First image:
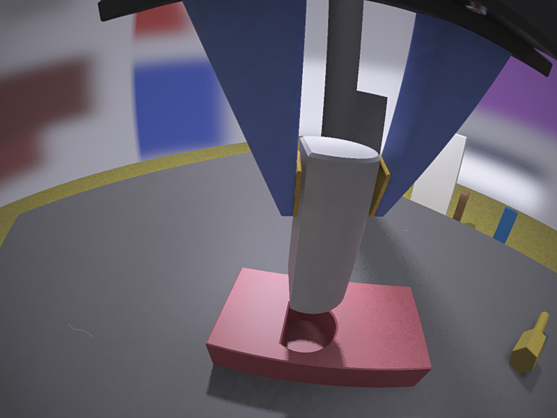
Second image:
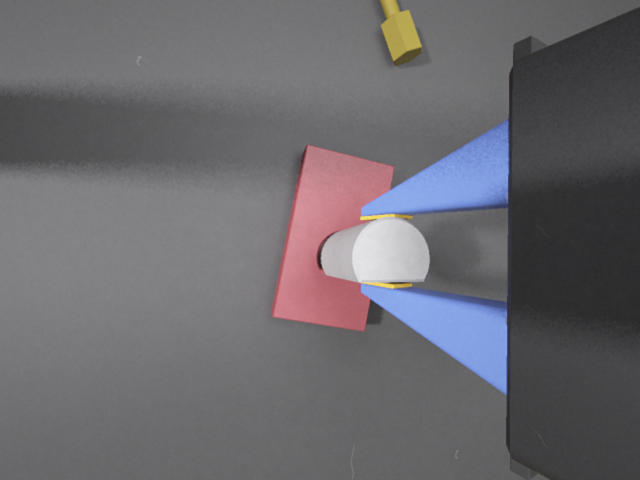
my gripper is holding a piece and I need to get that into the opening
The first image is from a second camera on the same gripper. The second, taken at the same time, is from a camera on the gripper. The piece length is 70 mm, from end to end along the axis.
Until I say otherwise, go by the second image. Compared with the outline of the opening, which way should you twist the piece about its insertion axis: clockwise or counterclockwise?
Twist it clockwise.
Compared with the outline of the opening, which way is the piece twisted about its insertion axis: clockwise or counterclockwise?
It's twisted counterclockwise.
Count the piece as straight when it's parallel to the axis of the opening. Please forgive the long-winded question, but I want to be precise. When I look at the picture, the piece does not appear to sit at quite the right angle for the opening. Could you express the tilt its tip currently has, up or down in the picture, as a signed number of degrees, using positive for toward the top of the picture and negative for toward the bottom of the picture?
-2°
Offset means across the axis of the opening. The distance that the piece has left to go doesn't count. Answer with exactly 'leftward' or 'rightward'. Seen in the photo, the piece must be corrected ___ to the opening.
rightward
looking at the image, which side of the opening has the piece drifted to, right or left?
left
